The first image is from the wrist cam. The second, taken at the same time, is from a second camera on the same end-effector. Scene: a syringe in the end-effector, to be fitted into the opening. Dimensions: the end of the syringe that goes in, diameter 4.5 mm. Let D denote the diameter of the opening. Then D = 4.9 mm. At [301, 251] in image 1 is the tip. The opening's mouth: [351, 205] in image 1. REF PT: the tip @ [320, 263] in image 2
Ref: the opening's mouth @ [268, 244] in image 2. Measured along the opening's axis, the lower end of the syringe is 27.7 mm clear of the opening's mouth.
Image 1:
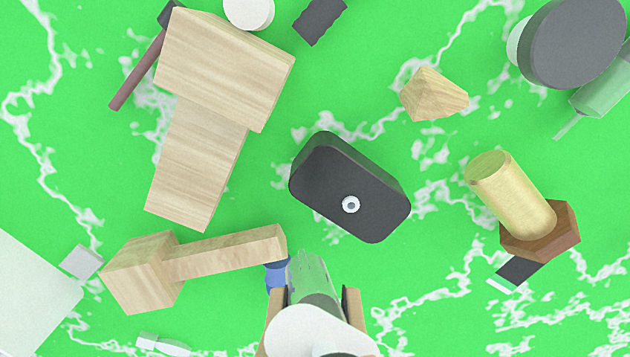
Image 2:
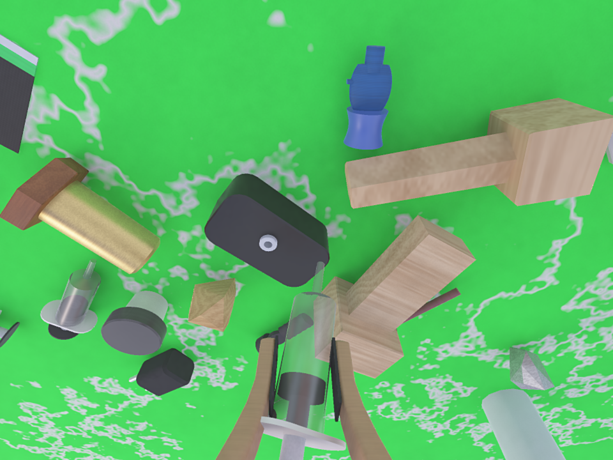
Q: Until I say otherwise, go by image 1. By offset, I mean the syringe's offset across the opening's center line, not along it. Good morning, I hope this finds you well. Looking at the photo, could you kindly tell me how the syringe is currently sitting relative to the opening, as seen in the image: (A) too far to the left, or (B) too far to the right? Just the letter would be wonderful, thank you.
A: A
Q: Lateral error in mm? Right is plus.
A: -29.1 mm
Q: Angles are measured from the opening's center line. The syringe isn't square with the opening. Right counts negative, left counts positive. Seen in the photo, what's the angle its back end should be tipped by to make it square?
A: 9.1°
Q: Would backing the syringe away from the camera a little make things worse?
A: Yes
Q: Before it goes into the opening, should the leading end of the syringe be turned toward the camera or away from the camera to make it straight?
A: toward
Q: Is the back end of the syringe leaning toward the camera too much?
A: Yes
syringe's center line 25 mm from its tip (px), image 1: [306, 275]
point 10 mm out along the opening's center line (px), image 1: [353, 214]
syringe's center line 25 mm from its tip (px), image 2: [313, 311]
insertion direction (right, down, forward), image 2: [0.00, -0.57, 0.82]
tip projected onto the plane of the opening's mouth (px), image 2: [318, 230]
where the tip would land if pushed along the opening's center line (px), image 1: [303, 222]
